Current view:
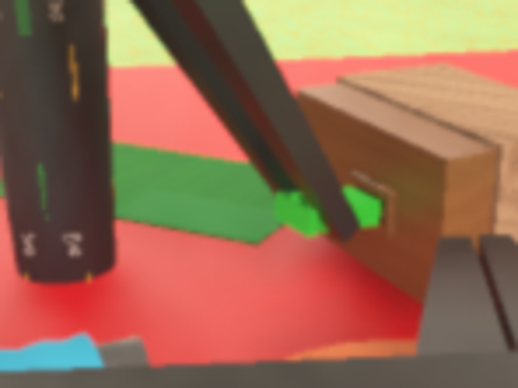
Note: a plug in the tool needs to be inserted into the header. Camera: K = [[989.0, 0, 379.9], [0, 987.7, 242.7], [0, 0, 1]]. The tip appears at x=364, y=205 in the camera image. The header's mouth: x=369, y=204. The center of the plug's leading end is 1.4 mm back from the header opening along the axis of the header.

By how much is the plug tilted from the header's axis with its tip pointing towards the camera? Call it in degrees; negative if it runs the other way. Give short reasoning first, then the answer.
If it were straight, the plug would be seen about 60° from end-on
It's seen about 52° from end-on
Its rear end leans 60 - 52 = 8° closer to the camera, so its tip points farther from the camera
Answer: -8
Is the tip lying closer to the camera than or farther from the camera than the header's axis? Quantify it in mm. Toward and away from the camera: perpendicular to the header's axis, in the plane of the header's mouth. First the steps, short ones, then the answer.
Tip at x=364, y=205, header at x=369, y=204
Gap along the axis ≈ 1.4 mm
Pushed straight in, it lands at x=370, y=204
Its miss has a component of 0.9 px closer to the camera
Scale that way ≈ 2.39 px/mm
Offset = 0.9 / 2.39 = 0.4 mm
Answer: closer, 0.4 mm
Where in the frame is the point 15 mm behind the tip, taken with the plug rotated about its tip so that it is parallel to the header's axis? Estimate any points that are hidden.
x=302, y=217
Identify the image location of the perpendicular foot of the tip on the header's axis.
x=363, y=205
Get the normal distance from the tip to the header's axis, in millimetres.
0.4 mm
